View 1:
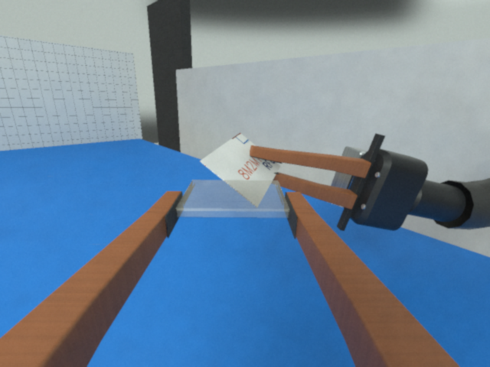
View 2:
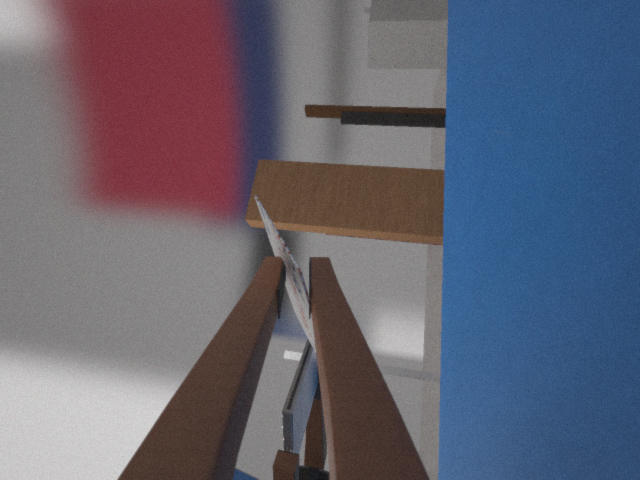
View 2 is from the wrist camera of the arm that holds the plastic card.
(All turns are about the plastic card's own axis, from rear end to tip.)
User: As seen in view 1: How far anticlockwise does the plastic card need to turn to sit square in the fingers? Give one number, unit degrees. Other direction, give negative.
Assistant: 24
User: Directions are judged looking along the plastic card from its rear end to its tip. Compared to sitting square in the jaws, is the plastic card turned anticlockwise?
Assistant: Yes
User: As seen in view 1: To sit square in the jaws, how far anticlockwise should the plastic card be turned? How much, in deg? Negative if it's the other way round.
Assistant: 24
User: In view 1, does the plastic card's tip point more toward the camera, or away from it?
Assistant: Toward
